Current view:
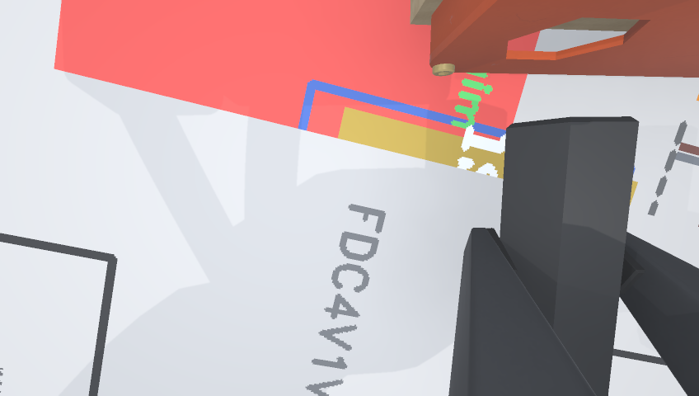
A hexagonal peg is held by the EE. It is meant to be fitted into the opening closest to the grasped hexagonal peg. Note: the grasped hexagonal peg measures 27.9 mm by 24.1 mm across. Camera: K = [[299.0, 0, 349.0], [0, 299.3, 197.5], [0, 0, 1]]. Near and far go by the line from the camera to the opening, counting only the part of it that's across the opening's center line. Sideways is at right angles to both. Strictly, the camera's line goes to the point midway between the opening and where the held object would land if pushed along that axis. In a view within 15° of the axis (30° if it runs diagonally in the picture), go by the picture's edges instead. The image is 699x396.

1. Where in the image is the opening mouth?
(566, 42)
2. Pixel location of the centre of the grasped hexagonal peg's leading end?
(563, 123)
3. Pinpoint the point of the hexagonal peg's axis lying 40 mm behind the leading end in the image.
(550, 280)
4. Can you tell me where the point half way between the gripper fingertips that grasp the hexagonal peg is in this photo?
(538, 238)
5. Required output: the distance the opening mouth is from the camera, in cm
9.3 cm
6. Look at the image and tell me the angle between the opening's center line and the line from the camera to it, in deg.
74°
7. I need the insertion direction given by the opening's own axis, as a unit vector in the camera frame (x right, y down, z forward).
[0.00, -0.99, -0.14]
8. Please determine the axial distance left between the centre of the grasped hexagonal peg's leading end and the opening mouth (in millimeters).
18.0 mm
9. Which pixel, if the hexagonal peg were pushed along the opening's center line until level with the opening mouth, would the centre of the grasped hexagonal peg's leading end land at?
(571, 44)
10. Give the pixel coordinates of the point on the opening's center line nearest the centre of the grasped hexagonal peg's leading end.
(558, 122)
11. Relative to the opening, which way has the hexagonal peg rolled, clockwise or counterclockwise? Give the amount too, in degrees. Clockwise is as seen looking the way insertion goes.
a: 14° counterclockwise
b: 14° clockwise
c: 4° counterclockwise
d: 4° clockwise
c
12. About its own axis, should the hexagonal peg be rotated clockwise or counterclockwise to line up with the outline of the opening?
clockwise
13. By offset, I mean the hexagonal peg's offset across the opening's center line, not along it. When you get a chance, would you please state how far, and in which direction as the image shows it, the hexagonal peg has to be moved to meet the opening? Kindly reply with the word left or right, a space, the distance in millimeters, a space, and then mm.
left 0.9 mm
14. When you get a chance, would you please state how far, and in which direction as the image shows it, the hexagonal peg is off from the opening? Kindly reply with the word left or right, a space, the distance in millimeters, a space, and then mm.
right 0.9 mm
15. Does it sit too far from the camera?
Yes.
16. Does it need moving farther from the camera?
No.
